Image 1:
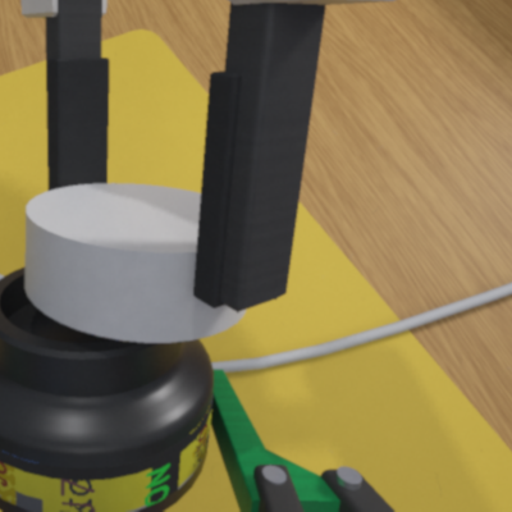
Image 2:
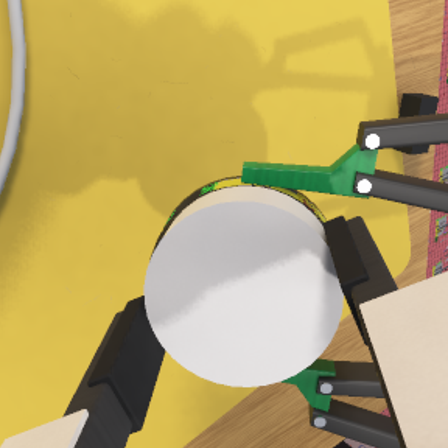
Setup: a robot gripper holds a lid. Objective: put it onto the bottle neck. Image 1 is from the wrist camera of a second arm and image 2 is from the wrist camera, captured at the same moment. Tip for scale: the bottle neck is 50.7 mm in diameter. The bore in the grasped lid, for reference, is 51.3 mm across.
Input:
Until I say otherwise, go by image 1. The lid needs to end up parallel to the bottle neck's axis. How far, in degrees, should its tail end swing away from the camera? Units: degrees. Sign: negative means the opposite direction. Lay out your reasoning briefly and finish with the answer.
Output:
If it were straight, the lid would be seen about 63° from end-on
It's seen about 65° from end-on
Its tail end leans 65 - 63 = 2° away from the camera, so its leading end points toward the camera
=> -2

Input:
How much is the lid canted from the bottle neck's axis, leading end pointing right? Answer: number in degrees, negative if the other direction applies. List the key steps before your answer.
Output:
Leading end at x=133, y=285
10 mm back along its center line: x=136, y=248
If it were straight, that would be at x=135, y=248
The difference has a component of 1.6 px right
At about 4.08 px/mm, that's 1.6 / 4.08 = 0.4 mm
Its tail end leans asin(0.4 / 10) = 2° that way, so its leading end points left
=> -2

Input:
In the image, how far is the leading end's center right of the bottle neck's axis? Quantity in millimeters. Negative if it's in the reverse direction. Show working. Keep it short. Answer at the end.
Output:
Leading end at x=133, y=285, bottle neck at x=81, y=296
Gap along the axis ≈ 3.0 mm
Pushed straight on, it lands at x=133, y=296
Its miss has a component of 51.4 px right
Scale that way ≈ 3.95 px/mm
Offset = 51.4 / 3.95 = 13.0 mm
=> 13.0

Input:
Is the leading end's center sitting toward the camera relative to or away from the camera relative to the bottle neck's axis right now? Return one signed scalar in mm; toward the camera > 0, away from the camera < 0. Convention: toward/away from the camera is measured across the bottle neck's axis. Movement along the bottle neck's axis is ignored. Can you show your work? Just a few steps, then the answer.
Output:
Image 1: leading end at x=133, y=285, bottle neck at x=81, y=296
Image 2: leading end at x=247, y=273, bottle neck at x=244, y=308
Let g be the gap along the axis, d the offset away from image 1's camera, and s the offset to the right in image 1
s ≈ 13.0 mm
In image 1 it looks 2.9 mm out along the axis: 0.88 g + 0.47 d - 0.03 s = 2.9
In image 2 it looks 0.1 mm across the axis (right is positive): -0.99 d + 0.1 s = 0.1
Solving: g = 3.1 mm, d = 1.2 mm
=> -1.2

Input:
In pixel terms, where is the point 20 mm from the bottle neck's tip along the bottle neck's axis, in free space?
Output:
x=82, y=222

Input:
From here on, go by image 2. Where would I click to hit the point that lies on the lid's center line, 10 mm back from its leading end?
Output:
x=245, y=285

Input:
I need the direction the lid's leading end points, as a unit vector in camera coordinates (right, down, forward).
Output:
[0.04, -0.29, 0.96]

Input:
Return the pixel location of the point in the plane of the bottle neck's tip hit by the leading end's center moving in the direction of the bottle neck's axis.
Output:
x=247, y=270
